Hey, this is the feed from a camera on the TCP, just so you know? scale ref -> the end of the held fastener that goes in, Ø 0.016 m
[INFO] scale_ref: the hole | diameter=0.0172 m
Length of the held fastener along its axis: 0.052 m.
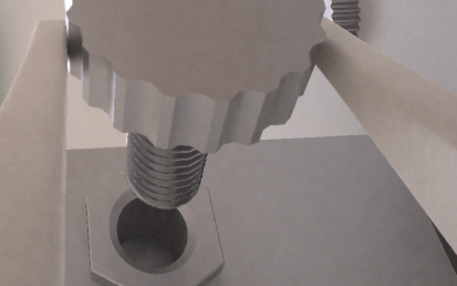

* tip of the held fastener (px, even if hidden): (162, 174)
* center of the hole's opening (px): (152, 227)
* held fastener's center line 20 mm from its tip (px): (171, 118)
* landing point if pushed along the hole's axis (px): (152, 227)
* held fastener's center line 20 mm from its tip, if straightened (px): (172, 123)
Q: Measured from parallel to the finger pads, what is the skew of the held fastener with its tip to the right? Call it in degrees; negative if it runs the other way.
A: 0
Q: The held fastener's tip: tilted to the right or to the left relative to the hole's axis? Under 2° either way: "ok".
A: ok
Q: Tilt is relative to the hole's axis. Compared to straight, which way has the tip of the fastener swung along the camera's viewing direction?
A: Toward the camera
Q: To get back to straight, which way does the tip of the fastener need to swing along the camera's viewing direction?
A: Away from the camera
